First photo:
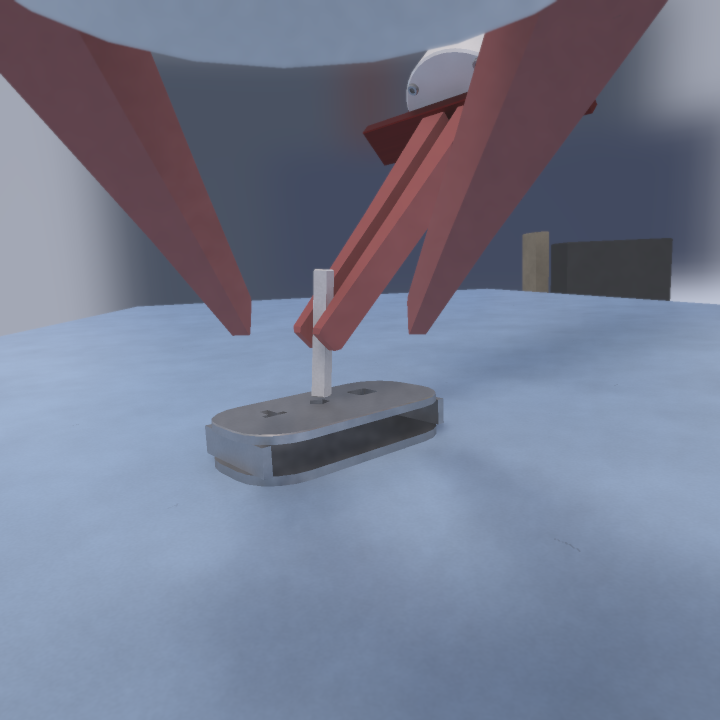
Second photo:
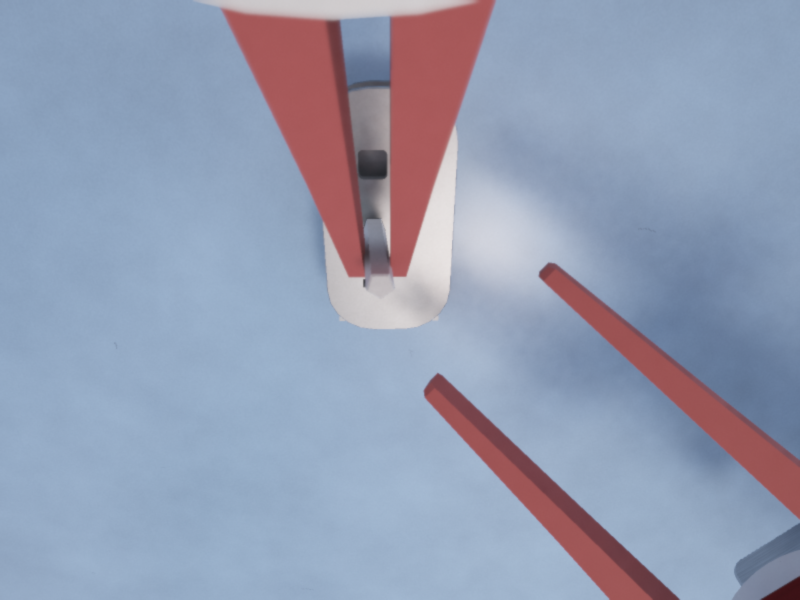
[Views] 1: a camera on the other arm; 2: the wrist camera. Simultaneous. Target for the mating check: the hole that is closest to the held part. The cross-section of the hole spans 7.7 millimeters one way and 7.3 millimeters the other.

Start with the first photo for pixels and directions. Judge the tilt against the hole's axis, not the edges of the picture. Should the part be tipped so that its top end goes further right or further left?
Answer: left
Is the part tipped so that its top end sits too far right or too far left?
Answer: right
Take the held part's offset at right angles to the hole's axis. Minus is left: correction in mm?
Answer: -1 mm
